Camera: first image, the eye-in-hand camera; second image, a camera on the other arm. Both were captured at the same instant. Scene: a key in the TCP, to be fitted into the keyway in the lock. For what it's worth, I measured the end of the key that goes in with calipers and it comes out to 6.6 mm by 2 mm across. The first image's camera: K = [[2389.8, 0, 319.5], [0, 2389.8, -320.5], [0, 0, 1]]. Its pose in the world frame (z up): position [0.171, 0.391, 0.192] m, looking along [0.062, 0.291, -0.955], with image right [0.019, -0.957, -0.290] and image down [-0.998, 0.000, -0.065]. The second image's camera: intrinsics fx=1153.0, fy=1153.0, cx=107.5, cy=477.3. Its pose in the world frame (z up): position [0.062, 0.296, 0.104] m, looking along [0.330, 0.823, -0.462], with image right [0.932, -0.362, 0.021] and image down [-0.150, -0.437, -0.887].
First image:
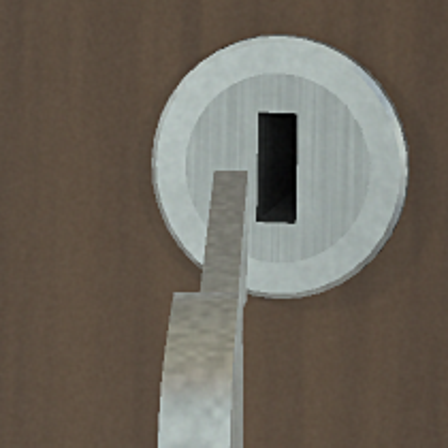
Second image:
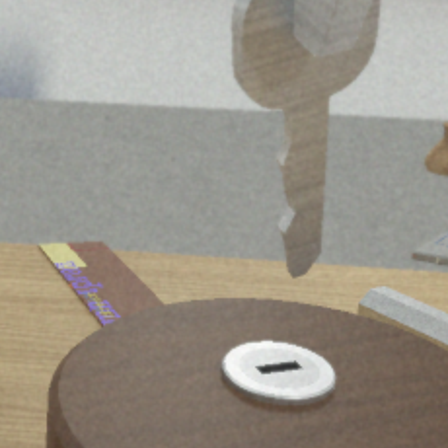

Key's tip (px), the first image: [233, 204]
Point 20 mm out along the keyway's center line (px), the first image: [216, 214]
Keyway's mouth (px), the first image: [277, 167]
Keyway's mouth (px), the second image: [279, 367]
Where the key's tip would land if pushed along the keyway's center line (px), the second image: [279, 368]
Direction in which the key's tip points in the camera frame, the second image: [0.09, 0.67, 0.74]
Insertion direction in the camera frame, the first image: [0.16, 0.06, 0.98]
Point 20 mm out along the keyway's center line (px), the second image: [300, 246]
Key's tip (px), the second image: [296, 272]
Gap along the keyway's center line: 16.0 mm
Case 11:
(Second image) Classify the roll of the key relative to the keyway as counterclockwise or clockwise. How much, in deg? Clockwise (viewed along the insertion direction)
0°
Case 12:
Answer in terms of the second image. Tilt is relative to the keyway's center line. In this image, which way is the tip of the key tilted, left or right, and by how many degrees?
Right, 6 degrees
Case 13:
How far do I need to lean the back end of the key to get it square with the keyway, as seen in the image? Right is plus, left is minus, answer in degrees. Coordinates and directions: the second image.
6°
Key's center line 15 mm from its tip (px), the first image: [223, 310]
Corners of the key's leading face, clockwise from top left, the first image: [216, 188], [249, 188], [249, 219], [216, 219]
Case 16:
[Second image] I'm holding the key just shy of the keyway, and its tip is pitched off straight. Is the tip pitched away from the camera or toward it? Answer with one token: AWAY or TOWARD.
AWAY
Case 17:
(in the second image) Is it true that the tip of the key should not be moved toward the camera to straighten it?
No
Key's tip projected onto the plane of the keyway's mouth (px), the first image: [280, 168]
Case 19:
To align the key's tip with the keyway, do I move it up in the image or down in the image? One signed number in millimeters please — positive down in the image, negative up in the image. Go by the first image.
0.0
